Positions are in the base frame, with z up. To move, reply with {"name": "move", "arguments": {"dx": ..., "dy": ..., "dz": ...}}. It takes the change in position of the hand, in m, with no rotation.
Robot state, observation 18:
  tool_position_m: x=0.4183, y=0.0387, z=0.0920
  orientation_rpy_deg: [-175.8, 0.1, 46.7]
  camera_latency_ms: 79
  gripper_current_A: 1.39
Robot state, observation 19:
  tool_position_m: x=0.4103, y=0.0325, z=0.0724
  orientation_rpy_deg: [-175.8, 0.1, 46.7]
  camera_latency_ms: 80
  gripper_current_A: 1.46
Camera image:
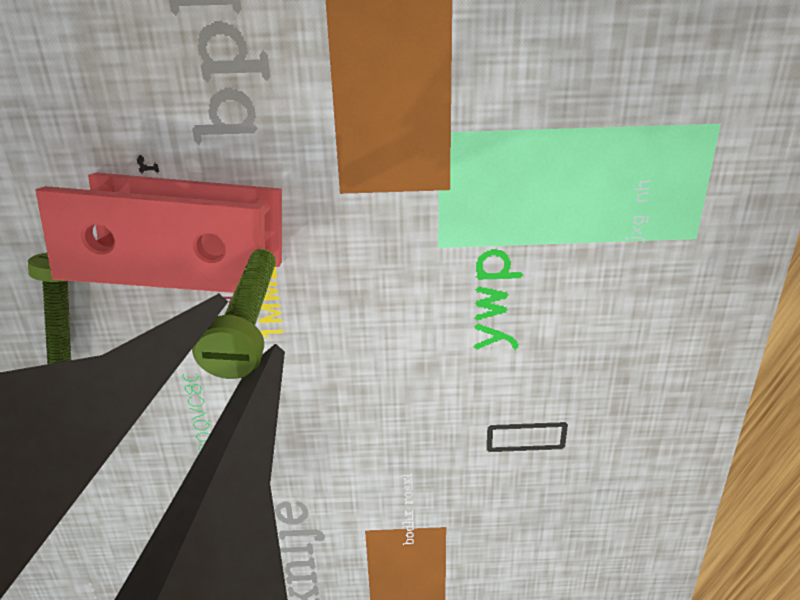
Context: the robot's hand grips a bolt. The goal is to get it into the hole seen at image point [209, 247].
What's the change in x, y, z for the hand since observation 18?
x=-0.0080, y=-0.0062, z=-0.0196
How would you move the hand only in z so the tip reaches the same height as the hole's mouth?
{"name": "move", "arguments": {"dx": 0.0000, "dy": 0.0000, "dz": -0.0030}}
